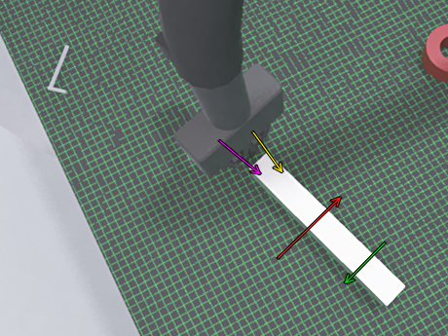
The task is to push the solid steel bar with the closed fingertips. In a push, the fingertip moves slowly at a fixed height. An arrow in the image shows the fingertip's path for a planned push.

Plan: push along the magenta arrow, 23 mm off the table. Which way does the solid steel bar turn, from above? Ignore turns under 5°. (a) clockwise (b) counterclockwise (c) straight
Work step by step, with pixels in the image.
The push goes from (219, 140) to (259, 173).
In the image, it goes mostly right.
The center of mass is at (324, 228).
The push's line passes through the center of mass.
Pushing right, through the center of mass, slides it with almost no turn.
Answer: c
